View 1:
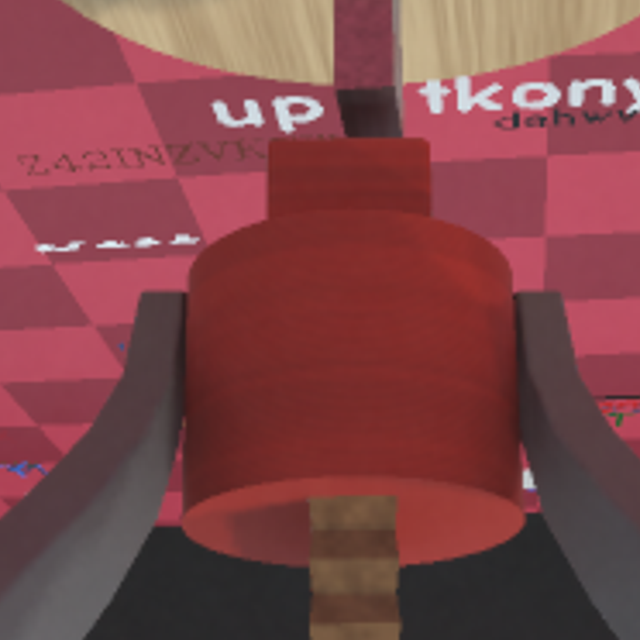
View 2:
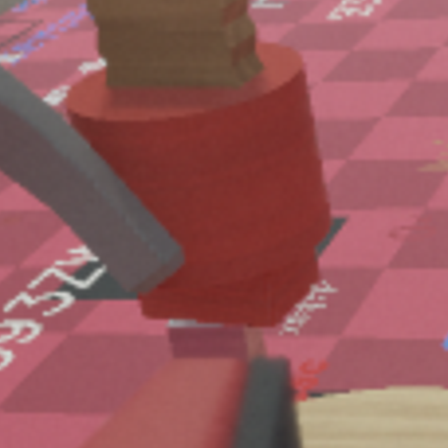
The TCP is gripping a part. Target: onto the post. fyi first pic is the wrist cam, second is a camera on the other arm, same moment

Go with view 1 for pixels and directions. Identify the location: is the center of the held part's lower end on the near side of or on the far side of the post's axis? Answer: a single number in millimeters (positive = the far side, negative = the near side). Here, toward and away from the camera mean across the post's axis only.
7
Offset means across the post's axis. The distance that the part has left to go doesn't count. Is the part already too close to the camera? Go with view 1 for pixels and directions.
No
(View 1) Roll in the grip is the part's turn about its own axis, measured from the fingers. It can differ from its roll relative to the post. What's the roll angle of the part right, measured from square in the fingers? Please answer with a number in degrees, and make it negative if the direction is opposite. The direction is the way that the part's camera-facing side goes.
0
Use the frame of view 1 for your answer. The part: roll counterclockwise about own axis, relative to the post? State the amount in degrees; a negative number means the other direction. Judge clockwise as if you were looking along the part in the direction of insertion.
-6
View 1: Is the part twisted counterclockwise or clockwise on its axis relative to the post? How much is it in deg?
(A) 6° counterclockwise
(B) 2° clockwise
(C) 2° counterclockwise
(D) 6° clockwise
D
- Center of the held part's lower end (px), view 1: [348, 191]
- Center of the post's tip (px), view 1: [371, 120]
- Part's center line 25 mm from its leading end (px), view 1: [351, 392]
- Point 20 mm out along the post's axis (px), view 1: [374, 279]
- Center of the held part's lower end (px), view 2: [233, 298]
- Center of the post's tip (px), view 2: [211, 316]
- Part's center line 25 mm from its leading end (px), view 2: [204, 165]
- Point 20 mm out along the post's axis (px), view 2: [188, 214]
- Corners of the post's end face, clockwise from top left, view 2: [181, 306], [257, 307], [242, 326], [165, 325]
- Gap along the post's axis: 6 mm
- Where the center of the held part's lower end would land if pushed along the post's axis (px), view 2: [239, 326]
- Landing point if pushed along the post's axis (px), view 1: [348, 149]
